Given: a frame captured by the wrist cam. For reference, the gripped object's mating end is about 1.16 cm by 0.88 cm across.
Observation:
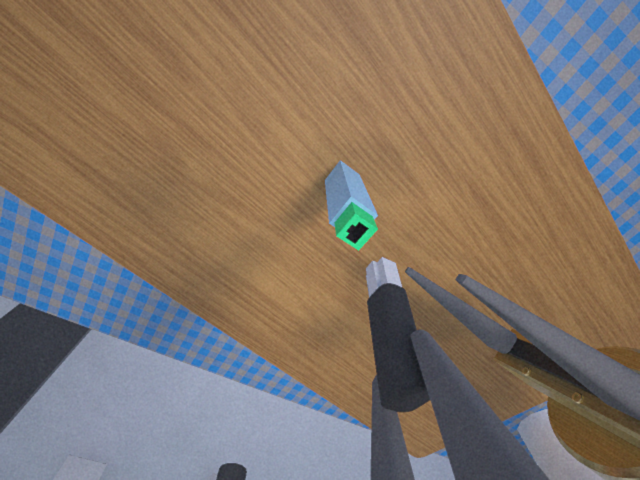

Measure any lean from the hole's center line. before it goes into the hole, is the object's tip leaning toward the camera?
yes
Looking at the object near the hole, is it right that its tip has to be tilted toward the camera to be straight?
No
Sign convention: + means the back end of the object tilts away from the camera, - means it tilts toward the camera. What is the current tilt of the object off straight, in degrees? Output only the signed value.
+7
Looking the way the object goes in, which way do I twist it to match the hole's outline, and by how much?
Clockwise, 8°
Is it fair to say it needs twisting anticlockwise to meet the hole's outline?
No
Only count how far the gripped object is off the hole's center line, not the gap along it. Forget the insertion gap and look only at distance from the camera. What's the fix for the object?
Move it away from the camera.
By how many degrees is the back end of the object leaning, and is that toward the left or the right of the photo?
5°, toward the left.
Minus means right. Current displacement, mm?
-6 mm
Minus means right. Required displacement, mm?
6 mm
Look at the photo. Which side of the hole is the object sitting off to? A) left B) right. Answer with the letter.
B
